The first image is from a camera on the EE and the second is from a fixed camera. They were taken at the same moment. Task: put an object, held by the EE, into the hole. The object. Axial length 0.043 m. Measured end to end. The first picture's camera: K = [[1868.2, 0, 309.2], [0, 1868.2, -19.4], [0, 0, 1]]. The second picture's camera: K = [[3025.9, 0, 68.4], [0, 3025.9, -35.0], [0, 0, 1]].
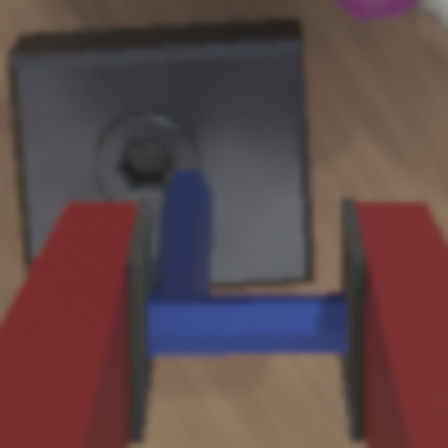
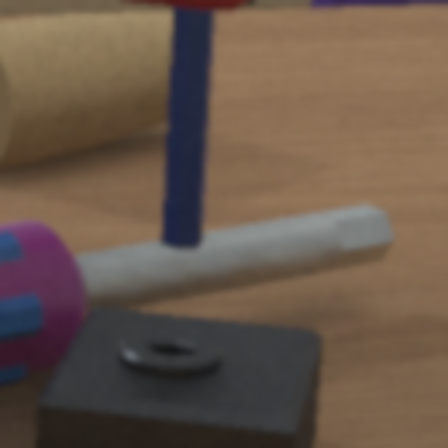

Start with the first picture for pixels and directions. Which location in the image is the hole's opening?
[146, 166]
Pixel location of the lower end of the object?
[188, 190]
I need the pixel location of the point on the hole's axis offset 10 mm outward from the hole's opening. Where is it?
[141, 193]
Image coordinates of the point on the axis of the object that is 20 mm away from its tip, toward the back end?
[184, 249]
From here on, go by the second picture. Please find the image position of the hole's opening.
[171, 346]
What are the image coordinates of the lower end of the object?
[181, 244]
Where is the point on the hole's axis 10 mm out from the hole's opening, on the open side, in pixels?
[176, 263]
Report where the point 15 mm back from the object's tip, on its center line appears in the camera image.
[188, 119]
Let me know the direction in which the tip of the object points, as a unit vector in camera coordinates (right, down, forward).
[-0.04, 0.98, 0.20]
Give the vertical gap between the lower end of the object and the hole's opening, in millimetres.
10.7
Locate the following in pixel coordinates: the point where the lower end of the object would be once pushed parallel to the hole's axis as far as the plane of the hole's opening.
[176, 332]
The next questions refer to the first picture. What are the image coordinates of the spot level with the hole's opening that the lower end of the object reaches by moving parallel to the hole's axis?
[191, 162]
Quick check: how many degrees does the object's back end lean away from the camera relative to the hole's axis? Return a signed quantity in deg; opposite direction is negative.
-1
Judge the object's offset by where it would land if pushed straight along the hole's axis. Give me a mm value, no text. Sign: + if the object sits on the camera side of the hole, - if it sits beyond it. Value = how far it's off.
1.2
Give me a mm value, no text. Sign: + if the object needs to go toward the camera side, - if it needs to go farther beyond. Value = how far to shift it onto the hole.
-1.2
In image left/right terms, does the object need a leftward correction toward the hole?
Yes
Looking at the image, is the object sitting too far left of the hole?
No
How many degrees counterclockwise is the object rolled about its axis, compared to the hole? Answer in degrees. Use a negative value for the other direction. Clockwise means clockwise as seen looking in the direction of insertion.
-3
